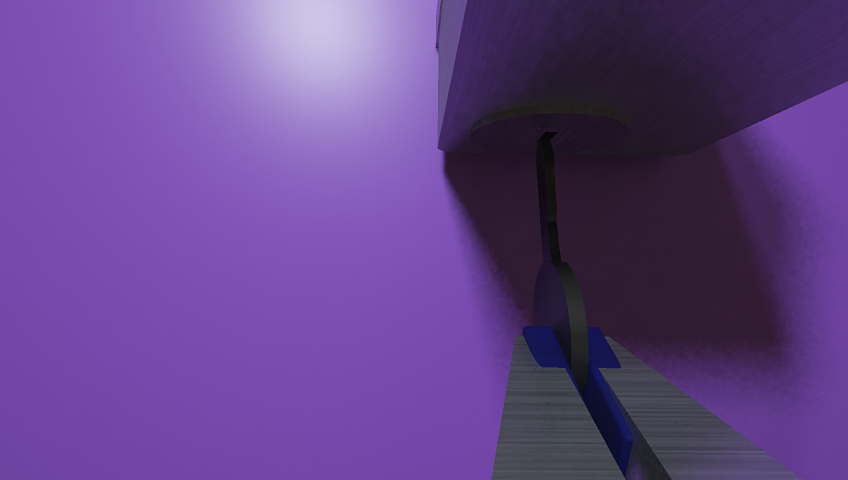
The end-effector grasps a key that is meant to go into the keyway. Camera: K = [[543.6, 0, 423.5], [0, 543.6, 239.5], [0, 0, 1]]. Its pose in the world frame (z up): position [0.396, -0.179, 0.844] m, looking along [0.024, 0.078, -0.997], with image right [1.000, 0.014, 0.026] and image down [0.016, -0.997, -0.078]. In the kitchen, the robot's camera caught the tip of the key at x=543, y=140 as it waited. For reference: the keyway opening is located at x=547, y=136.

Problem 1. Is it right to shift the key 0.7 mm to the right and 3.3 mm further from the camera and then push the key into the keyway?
No. Swing the key's tail end 4° to the left and 4° further from the camera, pivoting on its tip. Then make that move, and push it straight in.
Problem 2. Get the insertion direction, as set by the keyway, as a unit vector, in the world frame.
[0.00, 1.00, 0.00]
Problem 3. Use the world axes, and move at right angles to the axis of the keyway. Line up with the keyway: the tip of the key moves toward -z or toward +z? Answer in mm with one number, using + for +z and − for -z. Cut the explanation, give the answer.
-3.0
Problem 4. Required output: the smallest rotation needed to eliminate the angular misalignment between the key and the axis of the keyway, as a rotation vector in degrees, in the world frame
[5, 0, -3]
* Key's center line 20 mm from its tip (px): x=550, y=238
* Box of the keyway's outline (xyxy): [536, 131, 558, 141]
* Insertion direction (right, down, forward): [0.01, -1.00, 0.08]
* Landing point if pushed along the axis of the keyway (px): x=543, y=132
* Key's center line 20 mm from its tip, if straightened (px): x=543, y=239
